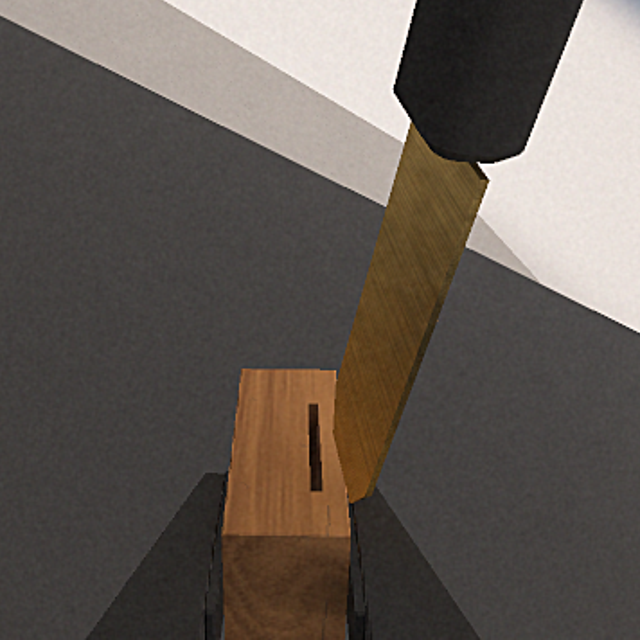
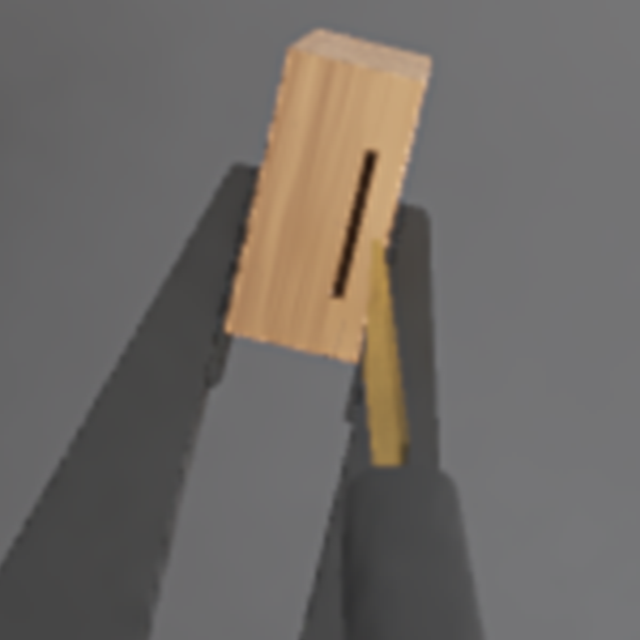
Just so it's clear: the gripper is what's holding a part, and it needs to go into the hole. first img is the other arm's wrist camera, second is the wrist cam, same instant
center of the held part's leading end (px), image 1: (342, 466)
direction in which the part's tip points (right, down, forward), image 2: [-0.11, -0.42, 0.90]
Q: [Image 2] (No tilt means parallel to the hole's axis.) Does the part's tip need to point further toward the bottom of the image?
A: Yes
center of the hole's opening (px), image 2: (354, 225)
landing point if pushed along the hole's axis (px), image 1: (341, 476)
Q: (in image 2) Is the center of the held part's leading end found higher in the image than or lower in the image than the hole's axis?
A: lower
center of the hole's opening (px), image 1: (314, 443)
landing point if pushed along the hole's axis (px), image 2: (371, 283)
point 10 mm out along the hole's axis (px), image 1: (316, 398)
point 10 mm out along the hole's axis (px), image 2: (349, 237)
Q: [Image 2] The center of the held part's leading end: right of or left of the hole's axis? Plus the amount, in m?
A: 0.0023 m right
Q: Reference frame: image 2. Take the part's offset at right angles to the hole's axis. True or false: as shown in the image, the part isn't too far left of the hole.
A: True
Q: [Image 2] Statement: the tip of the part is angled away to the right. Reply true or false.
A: false
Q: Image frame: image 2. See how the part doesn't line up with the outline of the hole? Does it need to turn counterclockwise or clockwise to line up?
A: clockwise
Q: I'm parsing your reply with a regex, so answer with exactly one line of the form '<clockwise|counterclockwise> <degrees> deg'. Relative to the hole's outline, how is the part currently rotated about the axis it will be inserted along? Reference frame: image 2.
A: counterclockwise 10 deg
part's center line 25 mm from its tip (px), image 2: (379, 365)
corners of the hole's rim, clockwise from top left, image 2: (365, 148), (379, 151), (343, 300), (329, 297)
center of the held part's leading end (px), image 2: (370, 286)
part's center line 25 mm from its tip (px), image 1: (376, 361)
